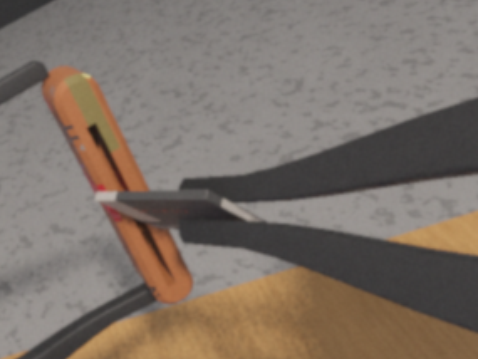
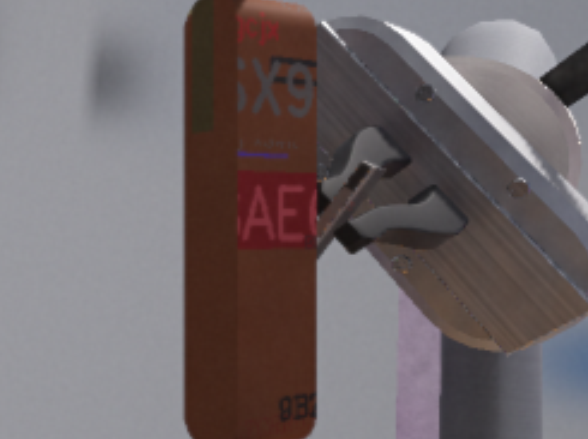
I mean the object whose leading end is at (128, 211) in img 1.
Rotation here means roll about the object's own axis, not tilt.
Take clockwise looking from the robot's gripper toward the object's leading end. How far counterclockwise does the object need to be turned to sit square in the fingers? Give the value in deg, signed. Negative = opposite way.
17
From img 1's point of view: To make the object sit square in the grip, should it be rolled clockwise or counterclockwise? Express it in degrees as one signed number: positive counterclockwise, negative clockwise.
17
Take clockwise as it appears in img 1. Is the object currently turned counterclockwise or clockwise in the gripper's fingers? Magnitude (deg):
17° clockwise
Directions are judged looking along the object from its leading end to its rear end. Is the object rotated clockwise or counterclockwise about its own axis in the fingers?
Counterclockwise
